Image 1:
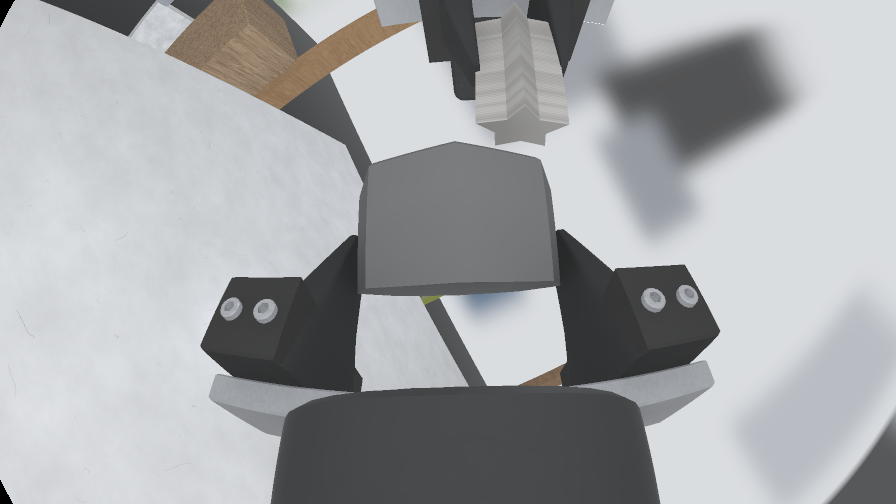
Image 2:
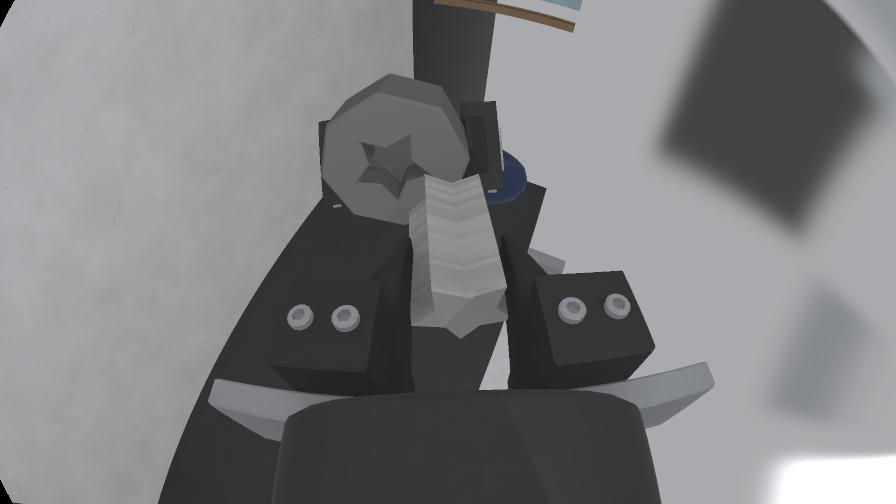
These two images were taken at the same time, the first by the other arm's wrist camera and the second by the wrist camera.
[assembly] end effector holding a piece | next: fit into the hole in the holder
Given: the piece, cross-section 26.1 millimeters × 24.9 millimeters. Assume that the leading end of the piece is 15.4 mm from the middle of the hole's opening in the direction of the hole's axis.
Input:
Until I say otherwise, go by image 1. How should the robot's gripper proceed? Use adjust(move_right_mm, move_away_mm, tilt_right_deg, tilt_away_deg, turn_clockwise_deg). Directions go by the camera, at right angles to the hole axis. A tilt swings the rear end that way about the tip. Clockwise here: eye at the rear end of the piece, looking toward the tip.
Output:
adjust(-20.8, 3.0, -4, 5, -8)

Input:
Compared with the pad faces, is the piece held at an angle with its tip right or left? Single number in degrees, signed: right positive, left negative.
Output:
-4
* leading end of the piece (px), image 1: (522, 130)
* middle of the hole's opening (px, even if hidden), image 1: (453, 187)
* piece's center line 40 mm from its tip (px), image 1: (514, 31)
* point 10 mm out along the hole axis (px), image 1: (452, 156)
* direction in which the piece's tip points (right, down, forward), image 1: [-0.02, 1.00, -0.08]
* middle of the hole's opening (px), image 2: (390, 169)
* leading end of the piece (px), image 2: (449, 201)
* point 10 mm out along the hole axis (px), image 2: (386, 184)
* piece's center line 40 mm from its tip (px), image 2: (464, 312)
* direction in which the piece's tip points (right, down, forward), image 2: [-0.10, -0.76, 0.64]
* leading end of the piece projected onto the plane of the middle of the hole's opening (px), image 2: (448, 176)
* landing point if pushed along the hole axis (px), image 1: (528, 178)

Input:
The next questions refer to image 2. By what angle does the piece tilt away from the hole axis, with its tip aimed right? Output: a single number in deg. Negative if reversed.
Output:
-4

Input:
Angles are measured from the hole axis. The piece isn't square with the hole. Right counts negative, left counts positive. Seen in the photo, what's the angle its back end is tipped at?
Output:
-4°
